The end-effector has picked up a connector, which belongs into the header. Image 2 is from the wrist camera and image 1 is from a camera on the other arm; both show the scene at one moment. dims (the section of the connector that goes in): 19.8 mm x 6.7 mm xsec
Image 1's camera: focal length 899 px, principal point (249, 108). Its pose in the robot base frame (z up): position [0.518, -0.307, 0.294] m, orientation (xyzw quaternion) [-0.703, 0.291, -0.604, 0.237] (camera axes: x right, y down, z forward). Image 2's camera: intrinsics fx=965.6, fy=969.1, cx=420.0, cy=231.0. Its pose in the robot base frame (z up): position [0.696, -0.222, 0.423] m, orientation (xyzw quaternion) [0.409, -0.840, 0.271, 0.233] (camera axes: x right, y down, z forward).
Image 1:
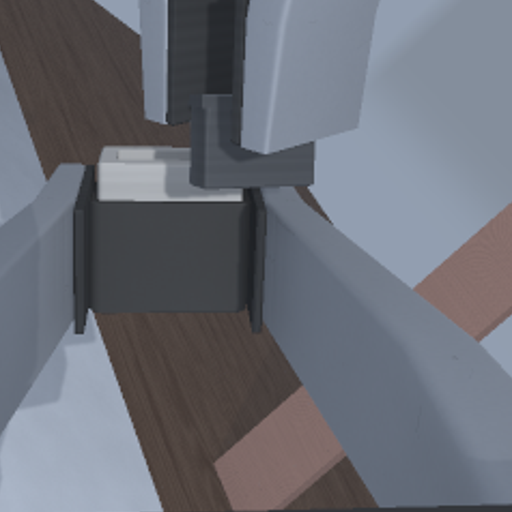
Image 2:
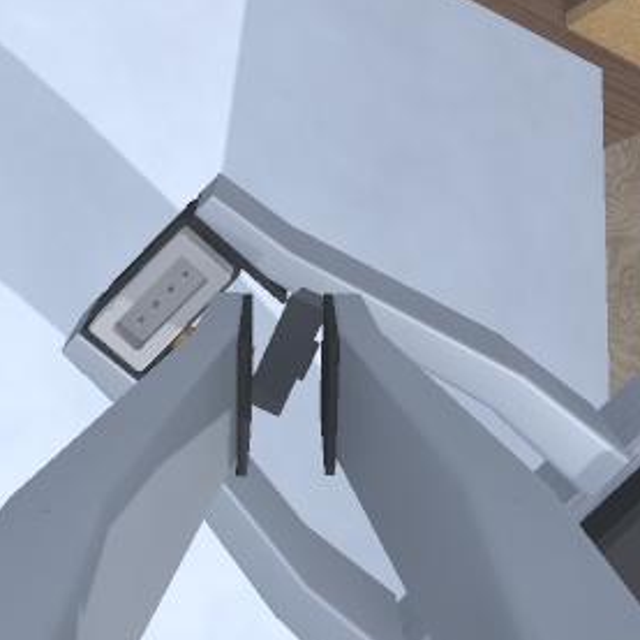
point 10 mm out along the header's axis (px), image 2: (150, 320)
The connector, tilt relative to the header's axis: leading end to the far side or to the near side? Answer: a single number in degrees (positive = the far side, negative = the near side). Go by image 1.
-9.6
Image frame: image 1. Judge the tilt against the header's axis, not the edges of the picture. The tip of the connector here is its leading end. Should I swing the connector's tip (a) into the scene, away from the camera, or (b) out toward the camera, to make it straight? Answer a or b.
a
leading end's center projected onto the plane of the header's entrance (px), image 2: (296, 336)
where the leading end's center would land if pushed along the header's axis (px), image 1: (252, 192)
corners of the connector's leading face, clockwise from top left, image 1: (188, 184), (295, 181), (315, 185), (204, 189)
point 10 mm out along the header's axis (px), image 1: (172, 103)
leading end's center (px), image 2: (296, 338)
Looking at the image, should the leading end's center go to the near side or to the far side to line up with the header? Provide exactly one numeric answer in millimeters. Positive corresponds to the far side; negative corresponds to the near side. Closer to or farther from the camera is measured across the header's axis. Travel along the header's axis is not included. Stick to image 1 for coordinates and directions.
23
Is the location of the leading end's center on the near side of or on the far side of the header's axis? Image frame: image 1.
near side
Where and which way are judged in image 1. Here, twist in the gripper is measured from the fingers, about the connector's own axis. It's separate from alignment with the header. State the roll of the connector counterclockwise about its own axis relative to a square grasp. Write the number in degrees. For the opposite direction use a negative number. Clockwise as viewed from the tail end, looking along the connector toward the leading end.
-22.9
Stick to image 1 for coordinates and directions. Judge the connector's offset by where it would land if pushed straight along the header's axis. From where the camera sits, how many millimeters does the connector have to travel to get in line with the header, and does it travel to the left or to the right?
14 mm, to the left
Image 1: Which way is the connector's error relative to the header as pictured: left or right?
Right
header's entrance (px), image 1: (171, 155)
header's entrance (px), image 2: (159, 303)
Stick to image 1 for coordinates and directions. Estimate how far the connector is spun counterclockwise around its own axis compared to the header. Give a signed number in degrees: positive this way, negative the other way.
20.2
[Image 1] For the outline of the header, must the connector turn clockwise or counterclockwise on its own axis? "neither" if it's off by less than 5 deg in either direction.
clockwise
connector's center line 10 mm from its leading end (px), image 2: (288, 350)
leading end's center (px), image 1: (252, 185)
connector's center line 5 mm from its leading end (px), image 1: (253, 154)
